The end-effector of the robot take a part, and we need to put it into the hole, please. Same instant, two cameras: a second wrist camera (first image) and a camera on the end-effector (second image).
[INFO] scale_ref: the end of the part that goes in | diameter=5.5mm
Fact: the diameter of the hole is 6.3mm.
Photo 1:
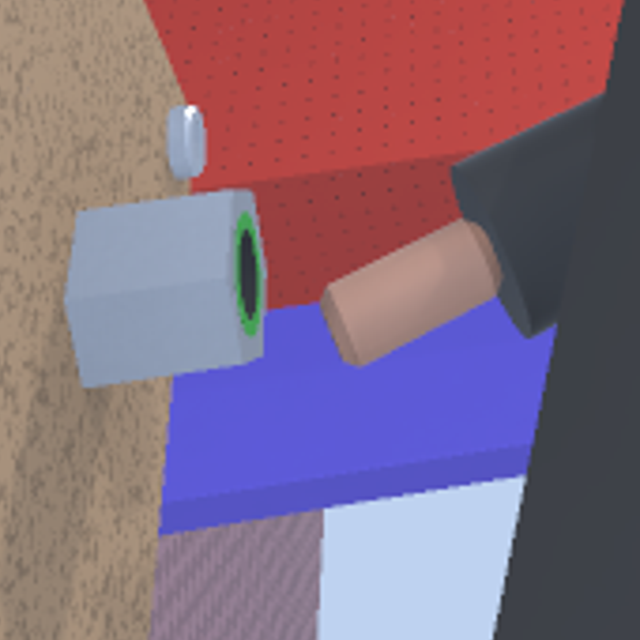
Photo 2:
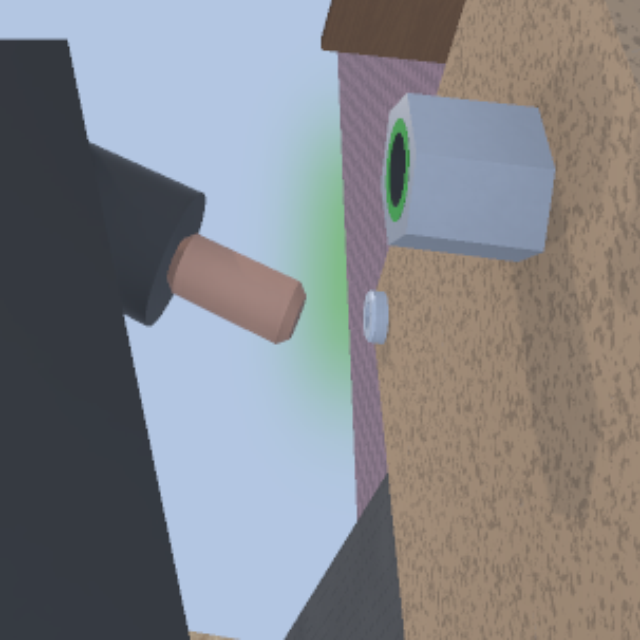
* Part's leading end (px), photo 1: [331, 332]
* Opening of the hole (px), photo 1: [248, 274]
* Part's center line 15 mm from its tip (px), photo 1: [544, 223]
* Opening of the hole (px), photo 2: [397, 169]
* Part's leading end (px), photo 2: [297, 317]
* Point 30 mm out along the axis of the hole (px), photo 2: [46, 127]
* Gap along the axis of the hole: 7 mm
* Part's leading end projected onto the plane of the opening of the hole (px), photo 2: [389, 330]
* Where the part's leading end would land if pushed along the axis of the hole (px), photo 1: [211, 351]
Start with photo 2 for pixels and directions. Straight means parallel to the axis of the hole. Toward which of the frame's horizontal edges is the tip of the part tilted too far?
Toward the bottom edge
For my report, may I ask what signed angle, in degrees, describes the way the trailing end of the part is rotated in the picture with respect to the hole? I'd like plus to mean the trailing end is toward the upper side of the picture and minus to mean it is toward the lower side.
+17°
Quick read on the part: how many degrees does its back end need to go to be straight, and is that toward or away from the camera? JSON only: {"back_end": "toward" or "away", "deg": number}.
{"back_end": "toward", "deg": 14}
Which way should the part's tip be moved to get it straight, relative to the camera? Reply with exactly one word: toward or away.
away
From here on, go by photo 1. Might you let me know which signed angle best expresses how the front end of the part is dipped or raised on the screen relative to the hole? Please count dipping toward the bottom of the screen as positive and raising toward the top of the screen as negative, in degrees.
+19°
